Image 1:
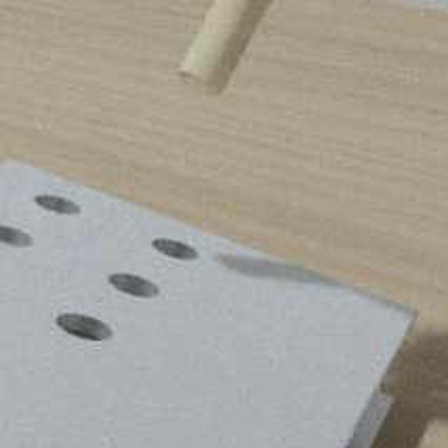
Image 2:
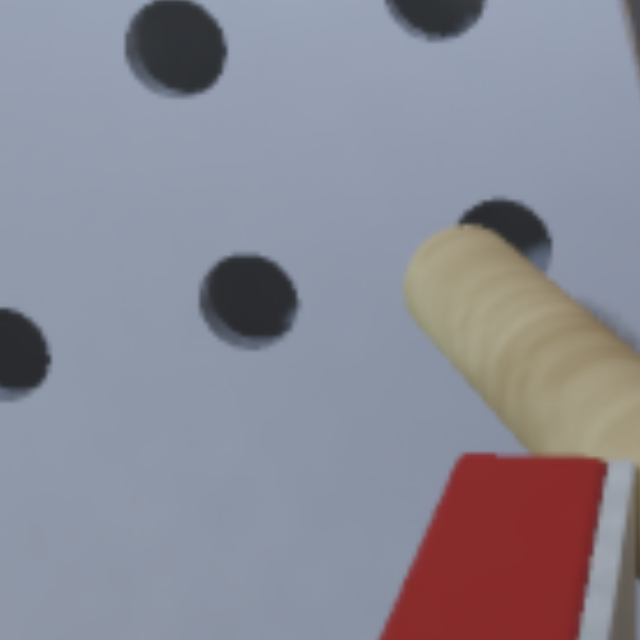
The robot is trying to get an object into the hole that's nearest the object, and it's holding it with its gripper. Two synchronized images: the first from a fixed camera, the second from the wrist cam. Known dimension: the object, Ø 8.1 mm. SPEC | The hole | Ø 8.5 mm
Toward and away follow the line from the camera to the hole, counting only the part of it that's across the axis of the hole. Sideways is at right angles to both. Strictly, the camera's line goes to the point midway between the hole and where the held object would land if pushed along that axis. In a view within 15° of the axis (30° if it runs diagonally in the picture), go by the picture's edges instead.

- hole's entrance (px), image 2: x=501, y=248
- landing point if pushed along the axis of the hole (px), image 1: x=152, y=234
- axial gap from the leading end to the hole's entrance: 26.1 mm

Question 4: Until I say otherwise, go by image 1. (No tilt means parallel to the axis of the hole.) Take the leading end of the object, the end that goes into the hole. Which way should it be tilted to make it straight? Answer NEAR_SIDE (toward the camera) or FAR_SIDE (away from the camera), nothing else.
FAR_SIDE

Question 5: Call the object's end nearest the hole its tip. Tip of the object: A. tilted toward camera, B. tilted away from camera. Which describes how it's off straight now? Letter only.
A
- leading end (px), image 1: x=197, y=86
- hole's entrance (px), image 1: x=175, y=249
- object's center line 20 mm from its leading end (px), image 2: x=557, y=376
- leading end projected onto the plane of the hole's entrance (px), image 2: x=517, y=182

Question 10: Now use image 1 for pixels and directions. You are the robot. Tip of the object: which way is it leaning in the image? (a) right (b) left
b

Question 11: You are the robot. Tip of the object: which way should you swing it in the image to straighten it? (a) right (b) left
a

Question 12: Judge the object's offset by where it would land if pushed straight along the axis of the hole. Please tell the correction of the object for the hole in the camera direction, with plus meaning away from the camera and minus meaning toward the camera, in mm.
-3.7 mm
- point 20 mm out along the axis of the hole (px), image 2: x=457, y=329
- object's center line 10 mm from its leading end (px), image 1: x=227, y=30
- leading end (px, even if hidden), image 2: x=459, y=280
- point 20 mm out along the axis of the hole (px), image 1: x=211, y=136

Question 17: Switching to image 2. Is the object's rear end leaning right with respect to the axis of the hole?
yes

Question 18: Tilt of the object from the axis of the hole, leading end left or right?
left
